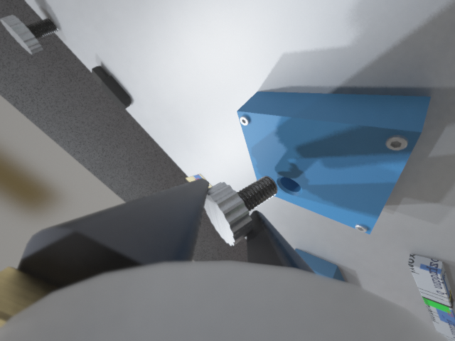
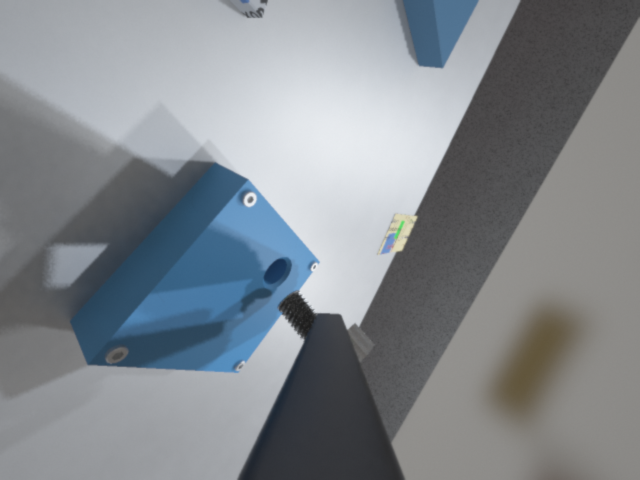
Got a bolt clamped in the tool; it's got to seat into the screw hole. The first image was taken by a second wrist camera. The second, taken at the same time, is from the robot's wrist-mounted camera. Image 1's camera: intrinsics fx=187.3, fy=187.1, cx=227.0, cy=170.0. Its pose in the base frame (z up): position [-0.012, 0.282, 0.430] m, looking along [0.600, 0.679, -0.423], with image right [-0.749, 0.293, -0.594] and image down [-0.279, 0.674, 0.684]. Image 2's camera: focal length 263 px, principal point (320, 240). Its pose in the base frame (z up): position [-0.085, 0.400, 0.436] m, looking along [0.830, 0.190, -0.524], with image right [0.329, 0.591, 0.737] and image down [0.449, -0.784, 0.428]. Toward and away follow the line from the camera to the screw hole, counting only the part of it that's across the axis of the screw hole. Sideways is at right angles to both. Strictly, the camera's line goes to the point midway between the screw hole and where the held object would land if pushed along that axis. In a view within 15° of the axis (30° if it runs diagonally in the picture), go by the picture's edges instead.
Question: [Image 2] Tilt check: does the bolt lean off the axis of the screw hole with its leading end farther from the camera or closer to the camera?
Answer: Closer
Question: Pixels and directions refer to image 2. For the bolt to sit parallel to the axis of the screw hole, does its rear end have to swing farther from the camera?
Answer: No
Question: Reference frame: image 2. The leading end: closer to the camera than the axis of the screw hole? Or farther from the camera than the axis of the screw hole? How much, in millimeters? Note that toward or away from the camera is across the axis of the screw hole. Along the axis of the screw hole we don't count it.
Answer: 9.6 mm farther
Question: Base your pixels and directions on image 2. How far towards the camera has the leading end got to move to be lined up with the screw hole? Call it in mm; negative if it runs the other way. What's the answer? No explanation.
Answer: 9.6
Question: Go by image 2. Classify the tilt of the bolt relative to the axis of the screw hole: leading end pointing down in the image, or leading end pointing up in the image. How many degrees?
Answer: 12 deg up
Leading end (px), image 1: (270, 184)
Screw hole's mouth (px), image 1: (289, 186)
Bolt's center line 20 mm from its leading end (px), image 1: (249, 198)
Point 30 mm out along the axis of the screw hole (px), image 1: (269, 218)
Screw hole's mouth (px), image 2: (278, 273)
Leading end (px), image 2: (288, 299)
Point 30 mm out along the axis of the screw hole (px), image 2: (318, 303)
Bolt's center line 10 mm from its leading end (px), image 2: (299, 313)
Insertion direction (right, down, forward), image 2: [-0.74, -0.43, 0.52]
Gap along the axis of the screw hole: 9.3 mm
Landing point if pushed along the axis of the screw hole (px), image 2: (277, 290)
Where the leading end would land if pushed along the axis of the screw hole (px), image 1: (276, 176)
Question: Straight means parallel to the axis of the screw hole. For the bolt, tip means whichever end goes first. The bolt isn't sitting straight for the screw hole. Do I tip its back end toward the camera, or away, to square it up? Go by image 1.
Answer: Away
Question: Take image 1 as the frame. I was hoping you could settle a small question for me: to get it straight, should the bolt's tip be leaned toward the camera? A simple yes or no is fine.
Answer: Yes
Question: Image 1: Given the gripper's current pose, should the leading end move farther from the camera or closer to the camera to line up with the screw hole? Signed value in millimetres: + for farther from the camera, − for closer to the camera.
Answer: 3.3
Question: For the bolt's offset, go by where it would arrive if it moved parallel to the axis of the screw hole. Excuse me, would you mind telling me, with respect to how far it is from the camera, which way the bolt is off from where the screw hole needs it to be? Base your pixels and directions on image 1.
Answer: Too near the camera
